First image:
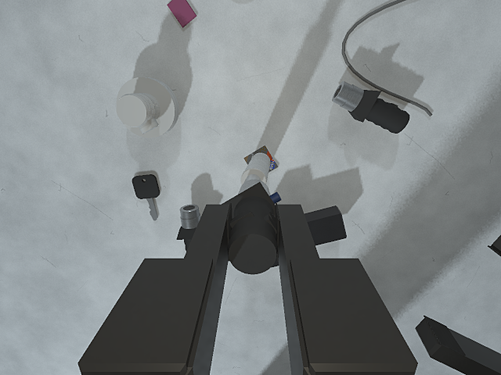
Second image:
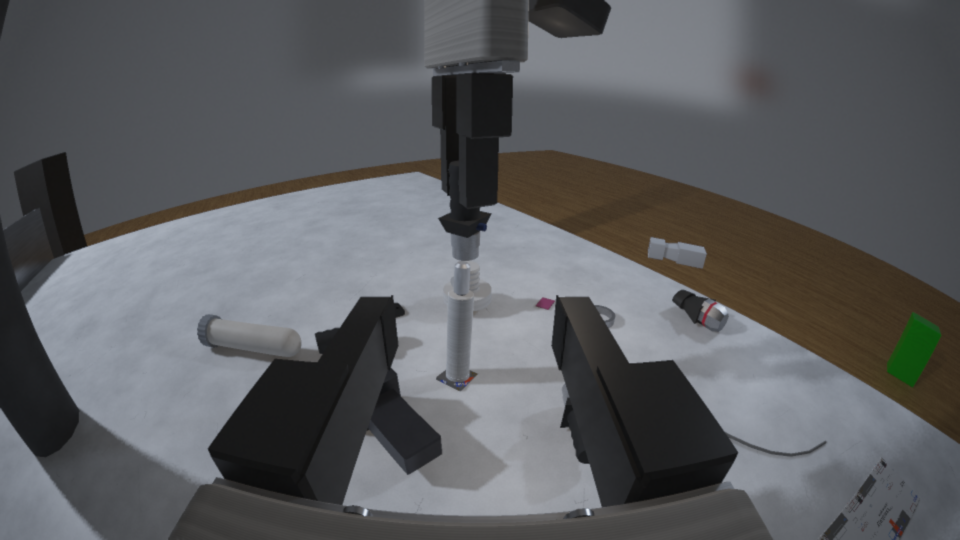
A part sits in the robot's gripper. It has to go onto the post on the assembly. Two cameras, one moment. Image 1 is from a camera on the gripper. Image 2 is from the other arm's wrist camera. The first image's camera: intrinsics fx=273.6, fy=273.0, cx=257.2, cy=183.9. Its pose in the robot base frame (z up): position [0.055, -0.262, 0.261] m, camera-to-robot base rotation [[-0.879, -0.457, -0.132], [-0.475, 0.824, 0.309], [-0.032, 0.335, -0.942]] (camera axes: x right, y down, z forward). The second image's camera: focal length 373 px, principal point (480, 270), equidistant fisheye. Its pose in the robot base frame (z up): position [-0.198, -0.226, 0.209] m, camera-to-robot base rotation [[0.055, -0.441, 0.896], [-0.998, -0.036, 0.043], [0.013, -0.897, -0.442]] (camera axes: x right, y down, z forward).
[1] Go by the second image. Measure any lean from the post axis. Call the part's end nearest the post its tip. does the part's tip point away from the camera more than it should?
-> yes

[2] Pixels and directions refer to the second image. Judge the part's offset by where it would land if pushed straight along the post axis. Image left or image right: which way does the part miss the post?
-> Image right

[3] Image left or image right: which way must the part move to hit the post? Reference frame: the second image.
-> Image left

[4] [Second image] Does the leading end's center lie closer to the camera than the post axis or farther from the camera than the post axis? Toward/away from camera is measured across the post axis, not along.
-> closer

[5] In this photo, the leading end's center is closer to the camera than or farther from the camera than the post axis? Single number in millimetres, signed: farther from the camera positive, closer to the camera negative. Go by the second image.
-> -3.1
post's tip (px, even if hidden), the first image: (249, 190)
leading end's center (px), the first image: (254, 193)
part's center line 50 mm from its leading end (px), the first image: (253, 236)
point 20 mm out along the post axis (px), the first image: (246, 200)
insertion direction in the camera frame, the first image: [0.08, -0.26, 0.96]
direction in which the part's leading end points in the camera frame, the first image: [0.00, -0.35, 0.94]
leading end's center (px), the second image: (465, 255)
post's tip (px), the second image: (462, 262)
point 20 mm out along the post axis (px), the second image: (464, 235)
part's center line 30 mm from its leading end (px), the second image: (465, 213)
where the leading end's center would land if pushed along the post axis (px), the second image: (465, 264)
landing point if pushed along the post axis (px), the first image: (255, 190)

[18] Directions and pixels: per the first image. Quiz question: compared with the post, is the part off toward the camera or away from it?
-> Toward it

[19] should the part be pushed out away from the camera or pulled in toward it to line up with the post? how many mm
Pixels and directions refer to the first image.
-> pushed out away from the camera, 1.4 mm
